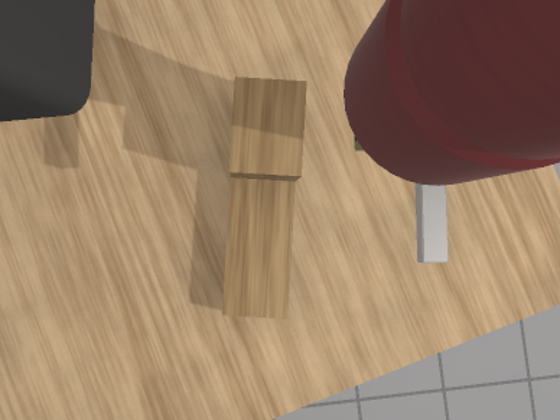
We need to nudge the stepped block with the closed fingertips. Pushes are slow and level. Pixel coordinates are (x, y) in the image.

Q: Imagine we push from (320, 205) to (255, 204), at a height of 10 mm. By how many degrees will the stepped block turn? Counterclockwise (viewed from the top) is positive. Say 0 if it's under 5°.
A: -31

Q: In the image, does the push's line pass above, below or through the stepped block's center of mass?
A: Below it

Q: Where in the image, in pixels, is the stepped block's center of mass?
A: (263, 173)

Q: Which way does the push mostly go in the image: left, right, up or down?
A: left
